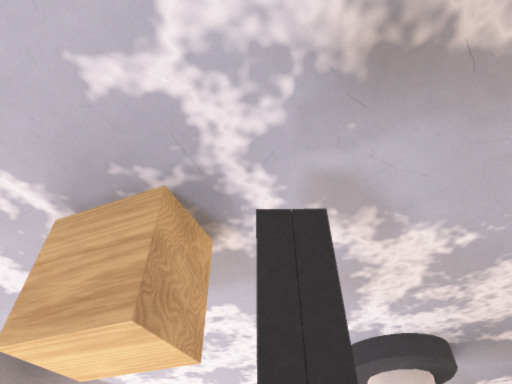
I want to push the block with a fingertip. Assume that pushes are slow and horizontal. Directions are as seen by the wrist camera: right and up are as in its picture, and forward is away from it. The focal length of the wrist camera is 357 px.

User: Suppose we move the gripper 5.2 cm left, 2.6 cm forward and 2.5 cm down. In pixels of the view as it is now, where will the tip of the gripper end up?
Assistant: [149, 285]

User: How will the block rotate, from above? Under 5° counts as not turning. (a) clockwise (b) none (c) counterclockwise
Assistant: b

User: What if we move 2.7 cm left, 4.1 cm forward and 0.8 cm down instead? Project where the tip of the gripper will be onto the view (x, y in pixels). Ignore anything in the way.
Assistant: [217, 238]

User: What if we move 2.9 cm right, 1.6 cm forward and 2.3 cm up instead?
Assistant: [364, 159]

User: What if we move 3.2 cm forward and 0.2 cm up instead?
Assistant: [281, 216]
